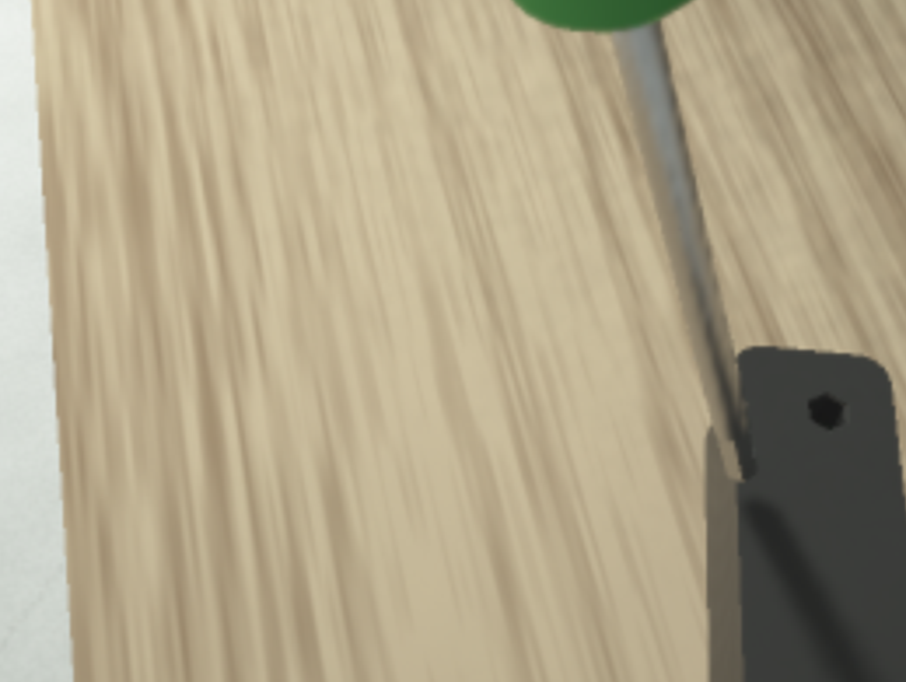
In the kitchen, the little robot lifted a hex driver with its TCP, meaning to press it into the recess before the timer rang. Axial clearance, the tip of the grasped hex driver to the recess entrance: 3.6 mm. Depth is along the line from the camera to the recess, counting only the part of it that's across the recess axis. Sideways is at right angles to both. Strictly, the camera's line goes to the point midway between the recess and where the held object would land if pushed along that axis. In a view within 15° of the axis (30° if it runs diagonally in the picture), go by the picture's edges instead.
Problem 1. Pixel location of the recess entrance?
(828, 412)
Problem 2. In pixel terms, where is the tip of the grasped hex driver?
(742, 467)
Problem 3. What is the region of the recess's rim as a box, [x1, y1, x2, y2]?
[810, 395, 846, 428]
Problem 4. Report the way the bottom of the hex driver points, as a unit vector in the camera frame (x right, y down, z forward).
[0.19, 0.62, 0.76]
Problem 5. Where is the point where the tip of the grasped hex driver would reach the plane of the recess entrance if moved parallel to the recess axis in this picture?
(736, 481)
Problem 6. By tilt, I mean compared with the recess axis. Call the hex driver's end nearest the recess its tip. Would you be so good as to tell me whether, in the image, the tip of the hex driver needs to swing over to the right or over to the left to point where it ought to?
It needs to swing 17° over to the left.
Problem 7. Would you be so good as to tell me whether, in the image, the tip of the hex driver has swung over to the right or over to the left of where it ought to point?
It has swung 17° over to the right.
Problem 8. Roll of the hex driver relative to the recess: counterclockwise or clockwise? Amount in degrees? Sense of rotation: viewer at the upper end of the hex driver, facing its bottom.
Hard to tell from this view: probably between 12° clockwise and 18° counterclockwise. I'd look again from closer, or from another side.
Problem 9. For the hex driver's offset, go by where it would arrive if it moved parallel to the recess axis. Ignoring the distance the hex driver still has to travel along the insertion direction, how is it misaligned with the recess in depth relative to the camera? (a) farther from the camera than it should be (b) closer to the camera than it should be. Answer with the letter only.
b
